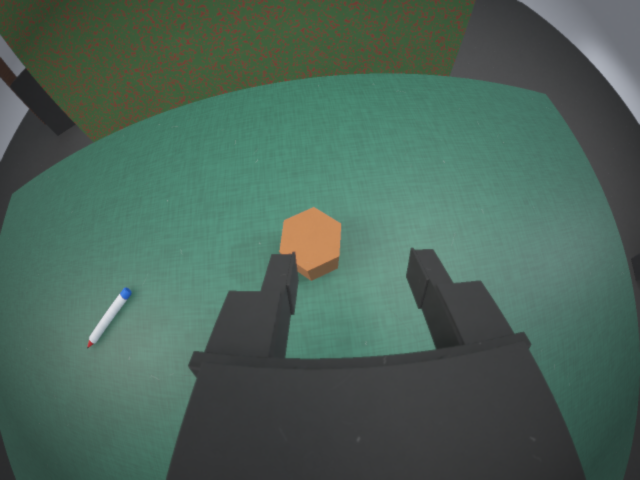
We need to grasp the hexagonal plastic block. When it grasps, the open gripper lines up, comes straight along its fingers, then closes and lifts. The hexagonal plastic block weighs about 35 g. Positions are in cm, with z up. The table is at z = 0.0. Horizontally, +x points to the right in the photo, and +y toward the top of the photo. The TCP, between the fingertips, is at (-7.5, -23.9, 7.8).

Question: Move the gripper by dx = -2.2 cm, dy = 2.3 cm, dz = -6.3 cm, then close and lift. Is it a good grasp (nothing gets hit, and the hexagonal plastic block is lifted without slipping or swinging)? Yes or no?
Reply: Yes
